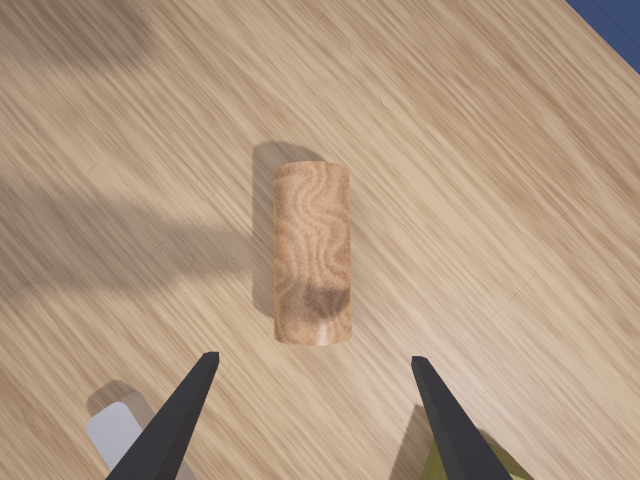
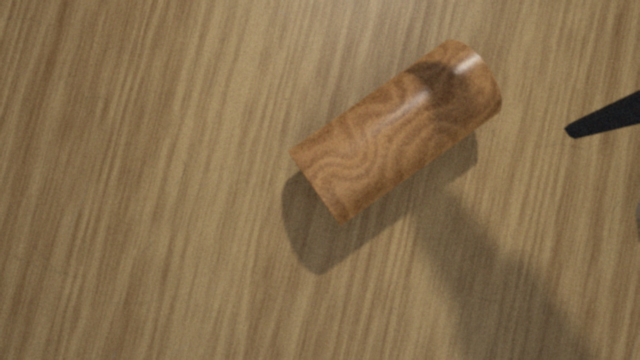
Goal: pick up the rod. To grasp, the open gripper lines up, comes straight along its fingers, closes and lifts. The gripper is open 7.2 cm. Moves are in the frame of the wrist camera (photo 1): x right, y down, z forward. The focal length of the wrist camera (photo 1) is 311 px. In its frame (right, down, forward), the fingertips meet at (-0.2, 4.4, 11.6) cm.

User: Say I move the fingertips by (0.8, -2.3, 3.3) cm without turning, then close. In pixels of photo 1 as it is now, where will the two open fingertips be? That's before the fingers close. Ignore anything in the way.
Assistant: (258, 283) and (408, 286)

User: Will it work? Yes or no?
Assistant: No

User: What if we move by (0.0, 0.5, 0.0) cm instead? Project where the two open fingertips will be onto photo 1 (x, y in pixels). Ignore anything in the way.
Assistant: (219, 369) and (411, 373)

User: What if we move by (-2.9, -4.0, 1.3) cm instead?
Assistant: (158, 249) and (331, 253)

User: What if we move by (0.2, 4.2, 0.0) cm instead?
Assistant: (224, 469) and (417, 472)

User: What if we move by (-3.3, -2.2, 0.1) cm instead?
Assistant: (132, 297) and (323, 301)

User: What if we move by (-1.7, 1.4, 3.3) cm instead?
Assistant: (206, 359) and (356, 362)

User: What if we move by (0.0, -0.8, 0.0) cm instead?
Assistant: (219, 335) and (411, 339)

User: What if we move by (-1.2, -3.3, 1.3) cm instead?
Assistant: (199, 265) and (373, 269)
